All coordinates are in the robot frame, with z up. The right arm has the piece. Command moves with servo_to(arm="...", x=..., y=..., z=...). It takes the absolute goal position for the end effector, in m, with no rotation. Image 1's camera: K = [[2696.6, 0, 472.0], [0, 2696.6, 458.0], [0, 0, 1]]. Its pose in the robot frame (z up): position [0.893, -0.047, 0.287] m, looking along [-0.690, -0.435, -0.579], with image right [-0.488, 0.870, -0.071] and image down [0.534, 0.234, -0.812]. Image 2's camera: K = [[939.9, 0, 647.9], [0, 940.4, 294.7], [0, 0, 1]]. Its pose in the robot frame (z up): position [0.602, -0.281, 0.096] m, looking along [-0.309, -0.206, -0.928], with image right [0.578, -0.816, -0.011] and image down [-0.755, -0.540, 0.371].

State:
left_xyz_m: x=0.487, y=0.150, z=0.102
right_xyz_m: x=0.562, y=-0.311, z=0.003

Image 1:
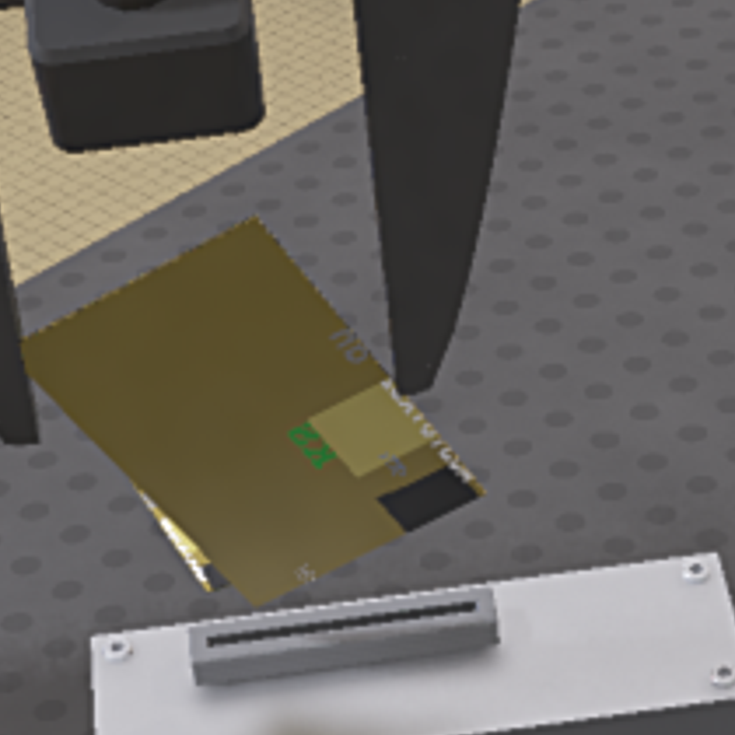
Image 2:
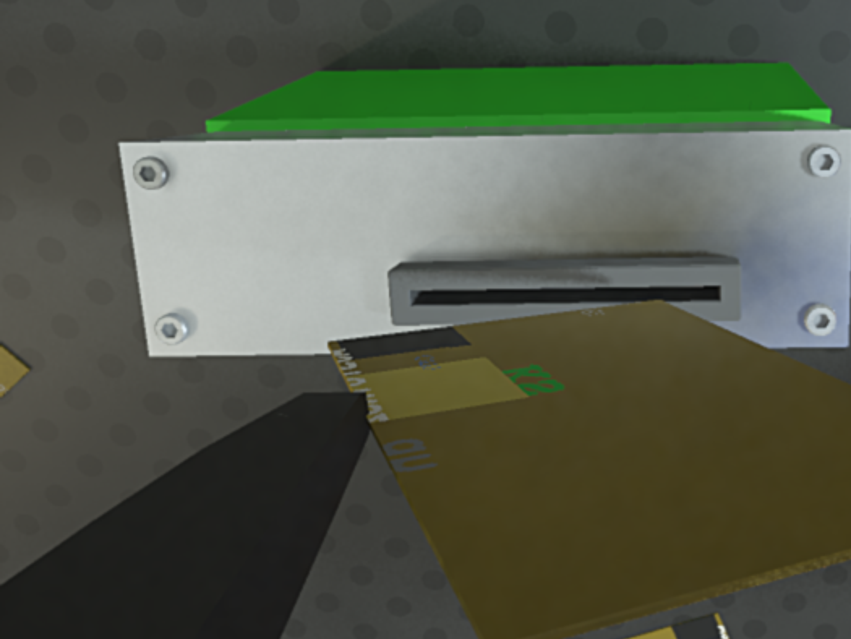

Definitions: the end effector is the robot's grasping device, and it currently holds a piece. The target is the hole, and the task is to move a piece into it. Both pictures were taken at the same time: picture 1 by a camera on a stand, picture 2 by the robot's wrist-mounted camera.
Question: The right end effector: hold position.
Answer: servo_to(arm="right", x=0.562, y=-0.311, z=0.003)
